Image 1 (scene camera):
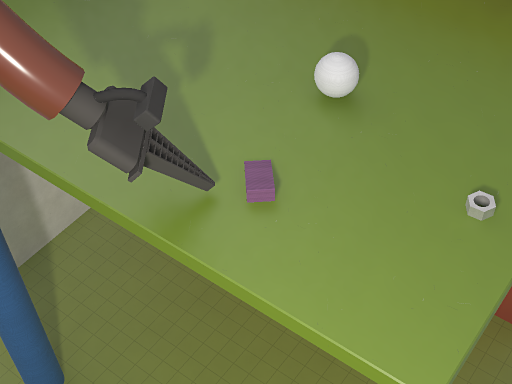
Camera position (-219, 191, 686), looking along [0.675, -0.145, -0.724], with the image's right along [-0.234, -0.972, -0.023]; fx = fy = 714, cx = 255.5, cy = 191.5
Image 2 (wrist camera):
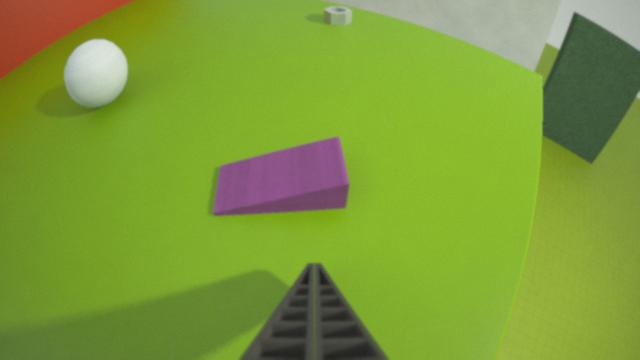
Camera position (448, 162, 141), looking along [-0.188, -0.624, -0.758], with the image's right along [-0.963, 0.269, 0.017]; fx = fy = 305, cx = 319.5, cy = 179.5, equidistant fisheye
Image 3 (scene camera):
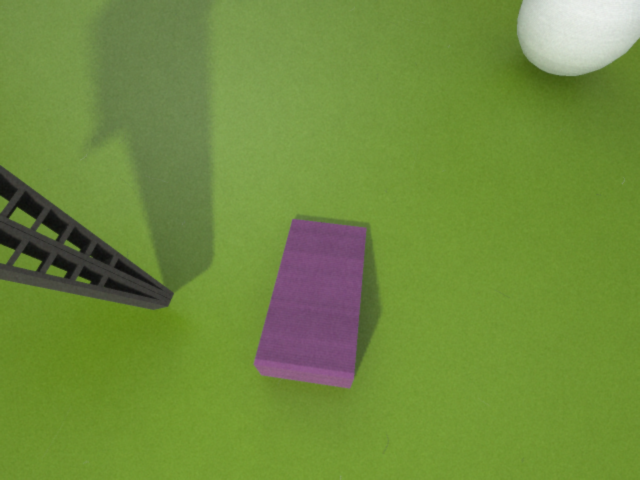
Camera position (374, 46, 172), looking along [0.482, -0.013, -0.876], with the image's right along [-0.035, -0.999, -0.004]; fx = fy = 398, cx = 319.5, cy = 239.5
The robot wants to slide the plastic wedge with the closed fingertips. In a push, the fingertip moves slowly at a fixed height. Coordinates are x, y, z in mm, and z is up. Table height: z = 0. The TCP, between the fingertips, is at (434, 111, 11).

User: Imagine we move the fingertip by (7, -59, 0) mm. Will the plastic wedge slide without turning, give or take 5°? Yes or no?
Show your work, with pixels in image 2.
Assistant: The push goes from (314, 279) to (275, 185).
In image 2, it goes mostly up.
The center of mass is at (294, 178).
The push's line passes left of the center of mass.
Pushing up, left of the center of mass, turns it clockwise.
Answer: No
